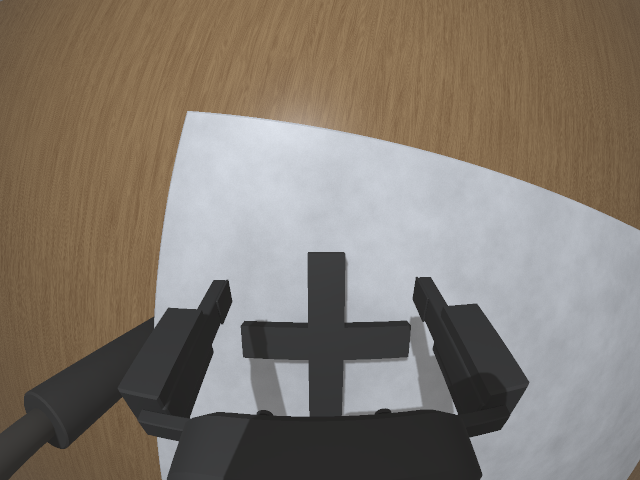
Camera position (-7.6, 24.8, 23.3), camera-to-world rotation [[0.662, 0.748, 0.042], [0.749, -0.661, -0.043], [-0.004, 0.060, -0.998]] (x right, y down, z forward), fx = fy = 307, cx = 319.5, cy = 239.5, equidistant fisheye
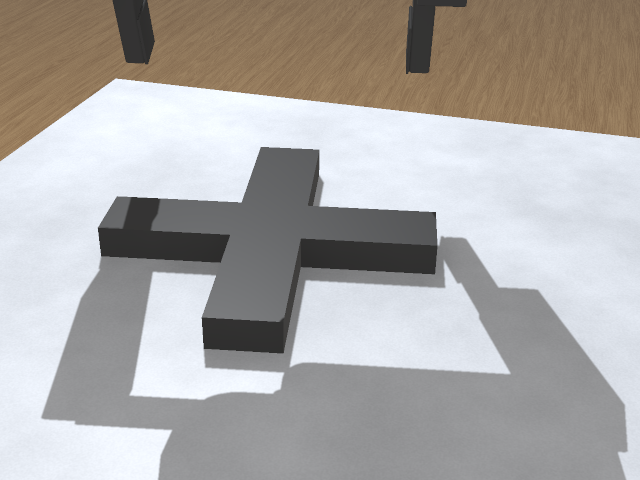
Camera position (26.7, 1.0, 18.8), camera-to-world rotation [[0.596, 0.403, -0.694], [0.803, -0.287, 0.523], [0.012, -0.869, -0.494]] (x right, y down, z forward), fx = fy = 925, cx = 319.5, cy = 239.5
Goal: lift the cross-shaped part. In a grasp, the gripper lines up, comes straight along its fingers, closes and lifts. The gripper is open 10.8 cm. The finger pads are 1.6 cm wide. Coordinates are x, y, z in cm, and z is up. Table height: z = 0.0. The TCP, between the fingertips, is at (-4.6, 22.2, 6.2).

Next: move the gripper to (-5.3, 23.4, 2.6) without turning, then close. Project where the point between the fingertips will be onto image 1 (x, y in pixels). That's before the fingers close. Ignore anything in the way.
(328, 260)

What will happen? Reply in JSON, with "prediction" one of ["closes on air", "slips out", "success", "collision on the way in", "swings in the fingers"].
{"prediction": "closes on air"}

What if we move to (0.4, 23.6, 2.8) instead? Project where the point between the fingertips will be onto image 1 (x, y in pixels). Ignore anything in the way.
(384, 318)

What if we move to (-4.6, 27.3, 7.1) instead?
(393, 231)

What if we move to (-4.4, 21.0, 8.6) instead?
(308, 320)

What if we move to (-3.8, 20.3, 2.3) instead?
(310, 304)

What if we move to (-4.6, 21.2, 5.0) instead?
(310, 298)

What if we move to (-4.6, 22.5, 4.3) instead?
(326, 281)

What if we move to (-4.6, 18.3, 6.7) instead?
(271, 335)

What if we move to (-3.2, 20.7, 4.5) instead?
(318, 316)
